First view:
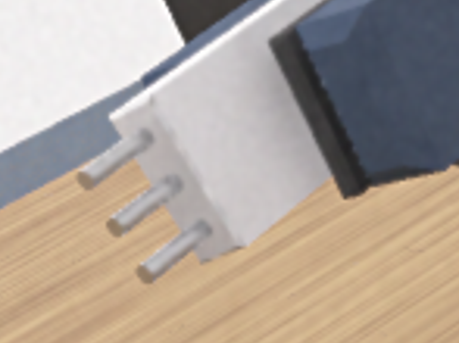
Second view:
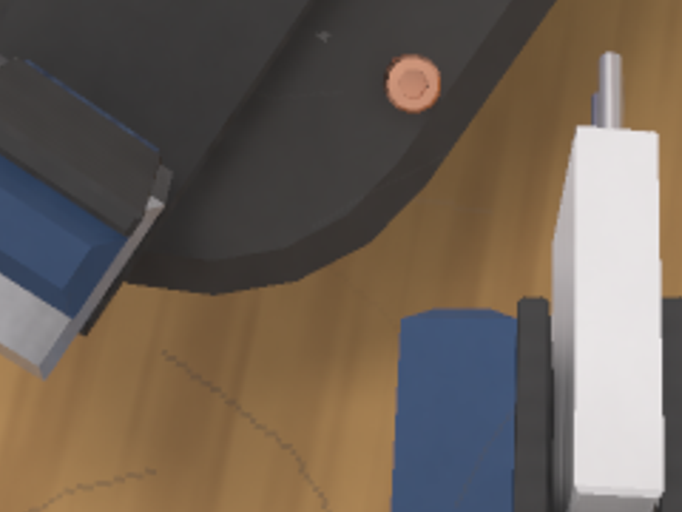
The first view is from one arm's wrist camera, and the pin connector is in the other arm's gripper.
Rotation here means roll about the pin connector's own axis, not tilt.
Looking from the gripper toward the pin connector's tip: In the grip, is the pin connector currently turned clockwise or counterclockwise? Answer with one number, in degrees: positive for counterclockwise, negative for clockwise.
-8
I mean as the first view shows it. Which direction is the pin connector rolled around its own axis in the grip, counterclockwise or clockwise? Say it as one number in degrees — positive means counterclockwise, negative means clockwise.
8
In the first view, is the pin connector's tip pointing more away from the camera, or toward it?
Toward
